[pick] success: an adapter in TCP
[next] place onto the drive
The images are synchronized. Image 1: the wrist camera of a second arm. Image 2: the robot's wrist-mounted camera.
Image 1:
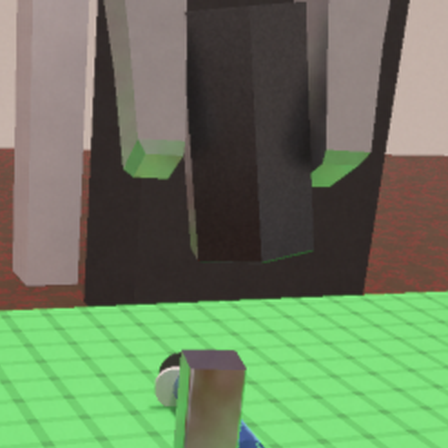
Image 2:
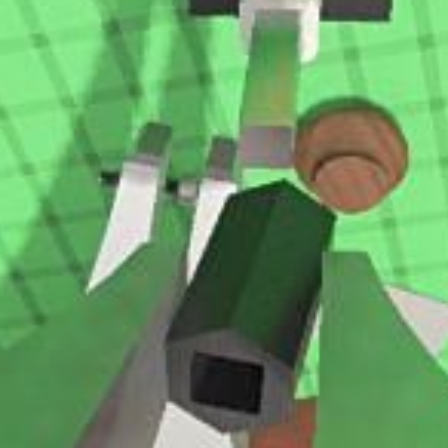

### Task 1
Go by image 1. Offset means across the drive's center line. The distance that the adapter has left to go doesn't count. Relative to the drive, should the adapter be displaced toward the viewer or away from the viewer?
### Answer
Away from the viewer

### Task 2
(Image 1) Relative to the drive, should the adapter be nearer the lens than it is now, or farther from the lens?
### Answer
Farther

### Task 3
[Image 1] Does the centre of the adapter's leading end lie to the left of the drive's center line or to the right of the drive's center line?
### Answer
Right

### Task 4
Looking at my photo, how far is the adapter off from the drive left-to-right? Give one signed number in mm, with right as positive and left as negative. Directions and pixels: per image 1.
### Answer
+4 mm

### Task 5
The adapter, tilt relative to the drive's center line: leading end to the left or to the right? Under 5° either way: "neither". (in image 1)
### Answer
Right

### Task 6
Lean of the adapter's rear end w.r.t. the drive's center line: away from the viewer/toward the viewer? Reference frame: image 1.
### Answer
Away

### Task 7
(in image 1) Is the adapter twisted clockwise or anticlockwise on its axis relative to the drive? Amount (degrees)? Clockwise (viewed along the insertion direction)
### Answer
4° clockwise

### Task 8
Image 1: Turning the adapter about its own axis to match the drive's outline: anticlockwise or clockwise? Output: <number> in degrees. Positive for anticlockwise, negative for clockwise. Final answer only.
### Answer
4
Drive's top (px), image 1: (213, 359)
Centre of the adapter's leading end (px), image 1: (250, 250)
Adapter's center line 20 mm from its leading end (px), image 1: (243, 117)
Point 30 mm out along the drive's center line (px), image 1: (232, 175)
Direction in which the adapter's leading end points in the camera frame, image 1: [0.08, 0.93, 0.37]
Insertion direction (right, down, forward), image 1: [-0.08, 0.91, 0.41]
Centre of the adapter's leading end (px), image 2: (280, 229)
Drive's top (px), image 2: (265, 147)
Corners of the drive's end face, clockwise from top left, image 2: (237, 124), (292, 126), (292, 170), (238, 168)
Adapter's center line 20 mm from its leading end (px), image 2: (252, 310)
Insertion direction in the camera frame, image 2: [0.03, -0.64, 0.76]
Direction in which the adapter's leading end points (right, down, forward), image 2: [0.18, -0.58, 0.80]
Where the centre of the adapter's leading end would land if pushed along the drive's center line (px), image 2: (286, 158)
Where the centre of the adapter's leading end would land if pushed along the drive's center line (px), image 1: (238, 364)
